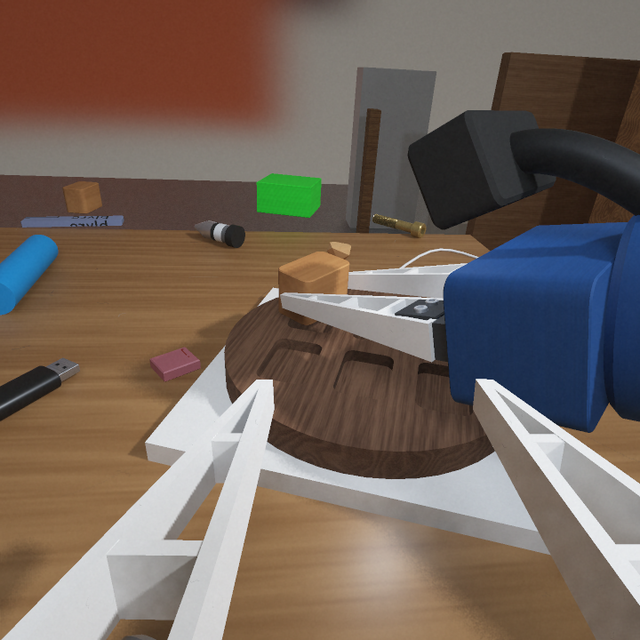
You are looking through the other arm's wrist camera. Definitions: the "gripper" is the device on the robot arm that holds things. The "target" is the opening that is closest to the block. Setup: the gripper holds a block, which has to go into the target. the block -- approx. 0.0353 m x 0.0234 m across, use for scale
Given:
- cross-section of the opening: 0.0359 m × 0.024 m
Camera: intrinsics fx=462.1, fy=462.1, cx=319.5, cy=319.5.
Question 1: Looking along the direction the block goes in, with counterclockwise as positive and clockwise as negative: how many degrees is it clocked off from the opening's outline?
-28°
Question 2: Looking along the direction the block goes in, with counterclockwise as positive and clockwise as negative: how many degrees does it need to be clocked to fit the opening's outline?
28°
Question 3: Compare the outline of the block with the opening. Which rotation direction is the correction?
Counterclockwise
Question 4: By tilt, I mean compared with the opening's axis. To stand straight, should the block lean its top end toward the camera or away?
away
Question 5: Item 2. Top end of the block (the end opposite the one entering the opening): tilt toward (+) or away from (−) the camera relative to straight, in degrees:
3°
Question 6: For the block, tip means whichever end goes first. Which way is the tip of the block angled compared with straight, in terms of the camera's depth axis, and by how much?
Away from the camera, 3°
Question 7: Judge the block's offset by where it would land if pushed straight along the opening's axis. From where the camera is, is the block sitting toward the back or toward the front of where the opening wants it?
front
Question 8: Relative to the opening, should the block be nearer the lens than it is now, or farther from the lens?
Farther
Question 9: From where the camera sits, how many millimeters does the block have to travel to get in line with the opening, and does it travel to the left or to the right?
1 mm, to the right
